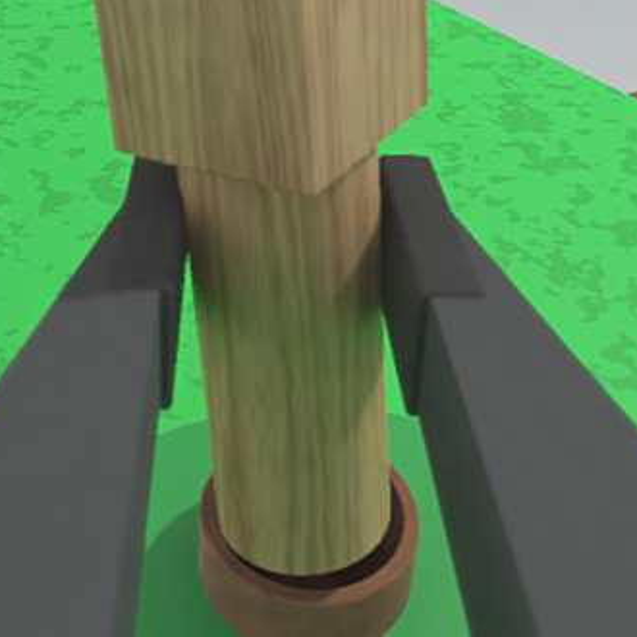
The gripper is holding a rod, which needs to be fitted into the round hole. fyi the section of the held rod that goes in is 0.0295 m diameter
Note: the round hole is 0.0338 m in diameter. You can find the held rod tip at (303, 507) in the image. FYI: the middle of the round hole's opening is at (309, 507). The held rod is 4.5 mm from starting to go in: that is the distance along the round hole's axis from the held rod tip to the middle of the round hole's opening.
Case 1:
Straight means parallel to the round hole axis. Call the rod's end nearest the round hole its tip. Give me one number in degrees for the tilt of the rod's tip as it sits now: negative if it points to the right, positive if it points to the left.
-6.8°
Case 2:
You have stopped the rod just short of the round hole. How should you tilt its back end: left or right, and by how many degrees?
Right, 6.8°
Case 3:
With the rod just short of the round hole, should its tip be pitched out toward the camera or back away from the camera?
Back away from the camera
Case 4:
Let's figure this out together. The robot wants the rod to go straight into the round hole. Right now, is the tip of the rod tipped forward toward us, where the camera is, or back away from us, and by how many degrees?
Forward toward us, 4.6 degrees.
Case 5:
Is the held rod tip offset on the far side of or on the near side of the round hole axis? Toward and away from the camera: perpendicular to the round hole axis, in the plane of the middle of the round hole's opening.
Near side
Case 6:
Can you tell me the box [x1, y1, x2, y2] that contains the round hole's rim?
[214, 437, 404, 590]
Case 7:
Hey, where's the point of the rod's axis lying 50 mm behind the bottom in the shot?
(284, 254)
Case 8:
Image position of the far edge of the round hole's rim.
(314, 438)
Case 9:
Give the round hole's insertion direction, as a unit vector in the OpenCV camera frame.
[-0.02, 0.89, 0.46]
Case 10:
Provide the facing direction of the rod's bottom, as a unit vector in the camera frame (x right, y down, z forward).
[0.09, 0.92, 0.38]
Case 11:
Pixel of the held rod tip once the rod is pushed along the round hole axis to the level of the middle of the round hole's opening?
(302, 525)
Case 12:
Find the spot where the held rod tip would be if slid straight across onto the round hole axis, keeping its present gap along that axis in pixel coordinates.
(310, 489)
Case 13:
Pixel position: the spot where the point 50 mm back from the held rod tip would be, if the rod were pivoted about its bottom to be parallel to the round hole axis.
(321, 270)
